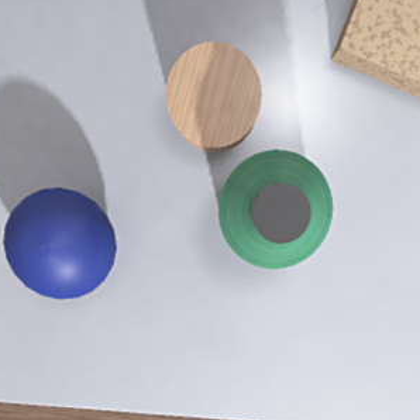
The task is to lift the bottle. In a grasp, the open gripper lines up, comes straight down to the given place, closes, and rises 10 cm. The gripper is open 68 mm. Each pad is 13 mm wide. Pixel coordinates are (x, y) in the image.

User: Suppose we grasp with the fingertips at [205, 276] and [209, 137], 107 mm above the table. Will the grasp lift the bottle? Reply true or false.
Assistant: false
